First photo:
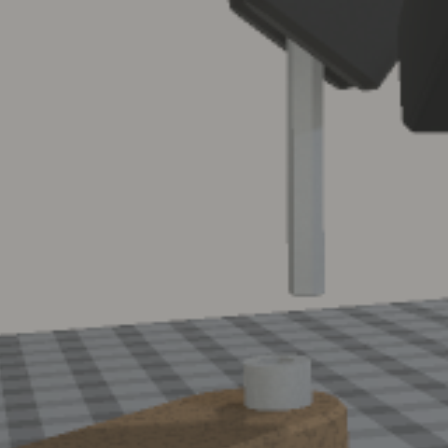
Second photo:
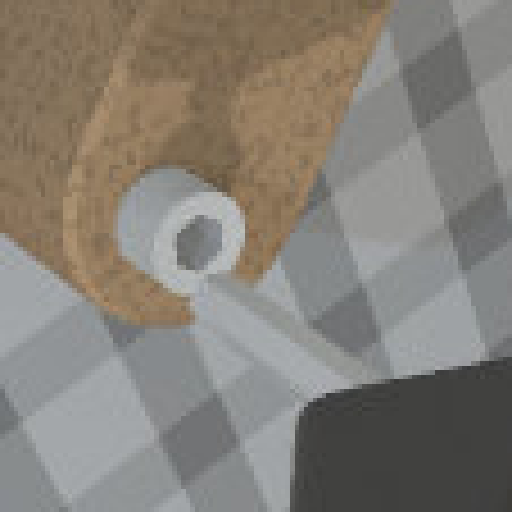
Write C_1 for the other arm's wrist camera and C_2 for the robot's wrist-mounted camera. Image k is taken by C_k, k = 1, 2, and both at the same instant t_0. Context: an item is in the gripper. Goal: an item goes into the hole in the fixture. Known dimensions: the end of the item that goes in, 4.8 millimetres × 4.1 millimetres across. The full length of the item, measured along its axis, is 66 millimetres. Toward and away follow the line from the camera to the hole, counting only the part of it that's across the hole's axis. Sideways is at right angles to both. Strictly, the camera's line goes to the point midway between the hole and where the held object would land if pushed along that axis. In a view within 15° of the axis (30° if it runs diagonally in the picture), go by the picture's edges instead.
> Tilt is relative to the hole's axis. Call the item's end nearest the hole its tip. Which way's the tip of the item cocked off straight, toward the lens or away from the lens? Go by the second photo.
Away

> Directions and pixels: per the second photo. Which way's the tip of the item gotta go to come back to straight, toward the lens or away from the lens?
Toward

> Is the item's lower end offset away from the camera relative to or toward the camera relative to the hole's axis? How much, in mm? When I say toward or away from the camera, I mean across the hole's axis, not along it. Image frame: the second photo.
3.3 mm toward

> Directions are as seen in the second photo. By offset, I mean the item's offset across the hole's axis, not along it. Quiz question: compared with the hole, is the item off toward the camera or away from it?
Toward it

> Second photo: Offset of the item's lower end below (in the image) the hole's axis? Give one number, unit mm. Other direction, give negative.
2.9

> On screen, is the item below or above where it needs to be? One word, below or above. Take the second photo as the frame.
below

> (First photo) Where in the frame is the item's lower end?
(306, 294)

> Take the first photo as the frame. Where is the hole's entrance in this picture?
(276, 360)

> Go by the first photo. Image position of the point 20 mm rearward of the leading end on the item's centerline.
(305, 141)

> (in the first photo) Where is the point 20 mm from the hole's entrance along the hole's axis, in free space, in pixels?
(268, 209)

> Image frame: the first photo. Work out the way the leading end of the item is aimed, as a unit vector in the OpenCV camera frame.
[0.02, 0.99, 0.14]

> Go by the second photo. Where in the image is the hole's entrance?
(199, 243)

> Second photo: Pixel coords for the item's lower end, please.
(212, 297)

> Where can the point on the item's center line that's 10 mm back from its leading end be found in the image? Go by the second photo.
(282, 347)

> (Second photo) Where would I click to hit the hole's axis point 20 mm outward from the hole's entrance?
(346, 343)

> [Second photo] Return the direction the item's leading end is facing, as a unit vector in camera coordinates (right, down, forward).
[-0.52, -0.41, 0.75]

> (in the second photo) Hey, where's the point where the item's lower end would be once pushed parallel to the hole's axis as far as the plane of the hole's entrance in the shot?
(153, 255)

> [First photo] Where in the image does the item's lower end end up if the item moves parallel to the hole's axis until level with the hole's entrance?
(309, 360)
